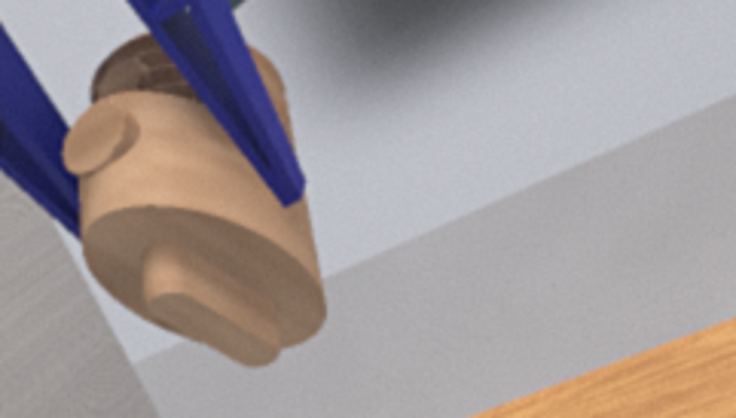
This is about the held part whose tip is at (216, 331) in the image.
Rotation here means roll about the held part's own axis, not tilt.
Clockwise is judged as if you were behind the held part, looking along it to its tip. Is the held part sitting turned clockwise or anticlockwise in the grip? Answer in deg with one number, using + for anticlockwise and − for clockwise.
-2.8
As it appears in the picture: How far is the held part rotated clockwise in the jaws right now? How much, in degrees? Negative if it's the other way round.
-2.8
